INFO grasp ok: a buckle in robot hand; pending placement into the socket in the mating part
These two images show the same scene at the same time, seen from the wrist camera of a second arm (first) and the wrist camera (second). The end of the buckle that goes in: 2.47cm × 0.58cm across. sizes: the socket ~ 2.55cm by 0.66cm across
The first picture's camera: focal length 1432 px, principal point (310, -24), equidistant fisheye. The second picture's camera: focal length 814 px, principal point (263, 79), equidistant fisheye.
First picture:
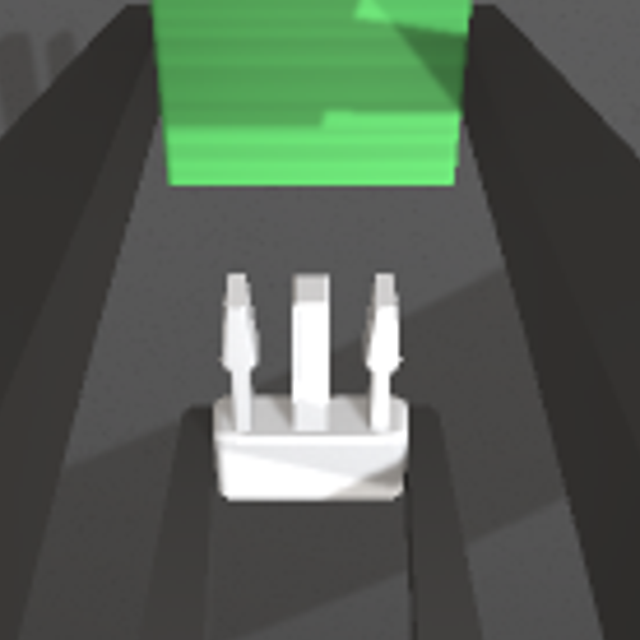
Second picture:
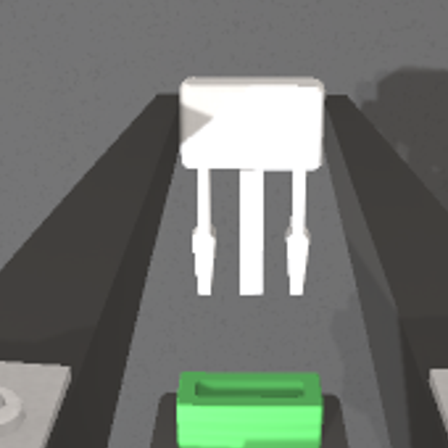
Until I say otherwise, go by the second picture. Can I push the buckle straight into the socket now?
Yes. It's lined up and straight, so push it straight in.
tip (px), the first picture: (310, 290)
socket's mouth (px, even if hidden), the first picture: (310, 145)
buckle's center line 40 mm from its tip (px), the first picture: (310, 455)
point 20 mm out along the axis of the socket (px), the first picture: (310, 255)
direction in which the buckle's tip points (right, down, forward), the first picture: [0.00, -0.79, -0.61]
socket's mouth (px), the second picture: (249, 389)
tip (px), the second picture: (250, 289)
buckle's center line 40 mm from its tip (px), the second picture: (252, 113)
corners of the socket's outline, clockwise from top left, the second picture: (196, 380), (303, 381), (305, 397), (194, 396)
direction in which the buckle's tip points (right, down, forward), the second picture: [-0.01, 0.97, 0.24]
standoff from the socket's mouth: 27.1 mm
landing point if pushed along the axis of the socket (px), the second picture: (249, 389)
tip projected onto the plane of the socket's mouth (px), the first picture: (310, 145)
